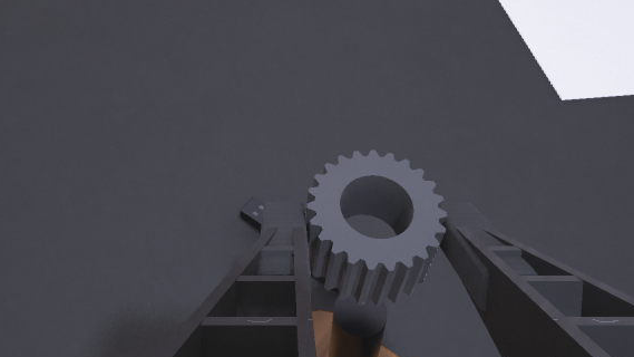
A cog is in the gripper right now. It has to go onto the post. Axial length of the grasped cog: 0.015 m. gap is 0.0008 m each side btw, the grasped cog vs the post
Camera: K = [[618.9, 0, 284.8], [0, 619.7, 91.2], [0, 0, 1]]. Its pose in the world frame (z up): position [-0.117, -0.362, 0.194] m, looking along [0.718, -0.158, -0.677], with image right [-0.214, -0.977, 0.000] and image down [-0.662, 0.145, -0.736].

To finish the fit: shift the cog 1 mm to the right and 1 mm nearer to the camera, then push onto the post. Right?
No. Tilt the cog's top 3° to the left and 4° further from the camera, pivoting on its bottom. Then make that move, and guide it straight on.
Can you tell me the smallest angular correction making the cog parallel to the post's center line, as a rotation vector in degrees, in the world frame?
[-1, 5, 0]
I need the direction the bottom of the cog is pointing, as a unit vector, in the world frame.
[0.09, 0.02, -1.00]
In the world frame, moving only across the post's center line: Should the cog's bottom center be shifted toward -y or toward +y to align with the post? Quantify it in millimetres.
-y, 1 mm
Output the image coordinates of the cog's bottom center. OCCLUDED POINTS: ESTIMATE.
(366, 244)
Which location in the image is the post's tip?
(360, 311)
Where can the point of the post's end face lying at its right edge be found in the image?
(387, 317)
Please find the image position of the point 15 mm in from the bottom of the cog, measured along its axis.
(376, 206)
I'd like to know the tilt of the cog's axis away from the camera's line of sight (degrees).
30°
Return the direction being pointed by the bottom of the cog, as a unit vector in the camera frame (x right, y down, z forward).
[-0.04, 0.68, 0.73]
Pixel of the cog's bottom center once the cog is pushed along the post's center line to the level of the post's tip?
(356, 306)
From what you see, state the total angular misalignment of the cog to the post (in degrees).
5°
